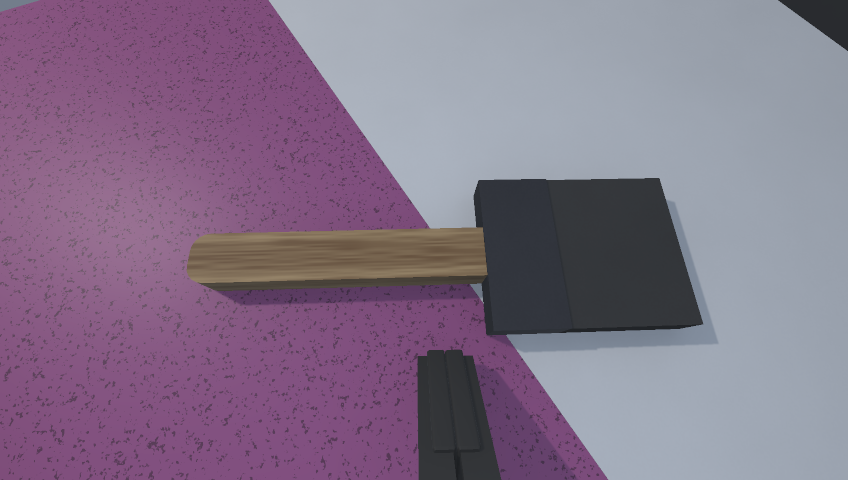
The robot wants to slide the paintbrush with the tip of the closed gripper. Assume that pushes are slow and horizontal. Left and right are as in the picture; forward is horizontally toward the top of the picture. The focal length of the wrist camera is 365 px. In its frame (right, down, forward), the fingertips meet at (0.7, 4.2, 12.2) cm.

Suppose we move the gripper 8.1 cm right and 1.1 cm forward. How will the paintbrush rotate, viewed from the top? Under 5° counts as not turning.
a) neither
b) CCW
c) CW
a

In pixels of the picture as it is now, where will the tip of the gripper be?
(674, 333)
